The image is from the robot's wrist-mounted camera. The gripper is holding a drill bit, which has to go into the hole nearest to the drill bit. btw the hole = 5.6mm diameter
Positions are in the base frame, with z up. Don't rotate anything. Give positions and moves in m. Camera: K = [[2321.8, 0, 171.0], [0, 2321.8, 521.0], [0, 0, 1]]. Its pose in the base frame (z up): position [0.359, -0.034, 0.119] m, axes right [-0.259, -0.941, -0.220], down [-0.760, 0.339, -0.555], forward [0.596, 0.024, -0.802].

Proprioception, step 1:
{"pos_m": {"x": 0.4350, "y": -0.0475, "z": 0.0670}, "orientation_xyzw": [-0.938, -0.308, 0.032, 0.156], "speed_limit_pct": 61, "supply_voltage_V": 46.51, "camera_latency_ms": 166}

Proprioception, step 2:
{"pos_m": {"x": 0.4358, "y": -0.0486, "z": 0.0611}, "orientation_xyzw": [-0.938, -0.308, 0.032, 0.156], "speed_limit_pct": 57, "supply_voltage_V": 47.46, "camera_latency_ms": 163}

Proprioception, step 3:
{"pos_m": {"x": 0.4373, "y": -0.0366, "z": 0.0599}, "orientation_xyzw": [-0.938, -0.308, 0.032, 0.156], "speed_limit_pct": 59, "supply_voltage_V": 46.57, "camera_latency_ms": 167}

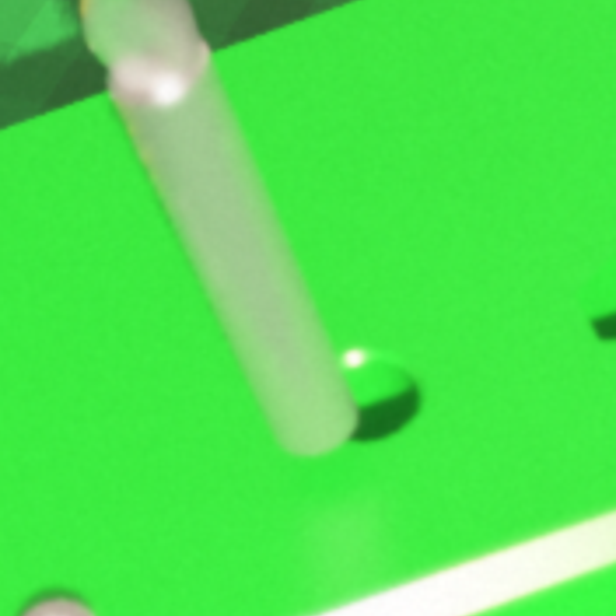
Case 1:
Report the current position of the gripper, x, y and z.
{"x": 0.4373, "y": -0.0366, "z": 0.0599}
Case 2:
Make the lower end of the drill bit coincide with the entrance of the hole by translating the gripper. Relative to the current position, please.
{"x": 0.0025, "y": -0.0033, "z": -0.0023}
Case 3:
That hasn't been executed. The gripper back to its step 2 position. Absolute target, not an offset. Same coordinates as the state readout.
{"x": 0.4358, "y": -0.0486, "z": 0.0611}
